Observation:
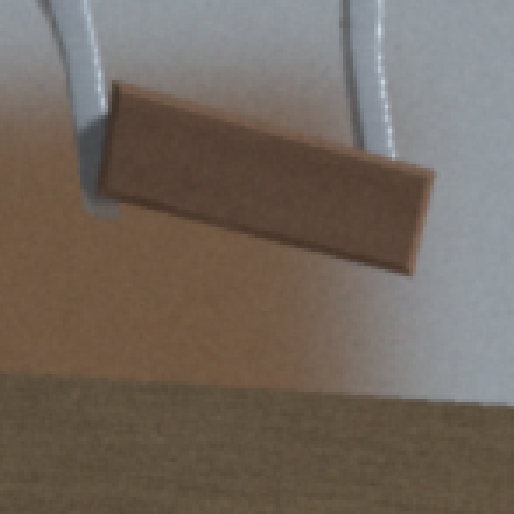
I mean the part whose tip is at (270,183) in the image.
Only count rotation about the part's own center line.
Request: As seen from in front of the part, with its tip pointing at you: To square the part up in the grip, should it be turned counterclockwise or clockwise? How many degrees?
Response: Counterclockwise, 16.9°
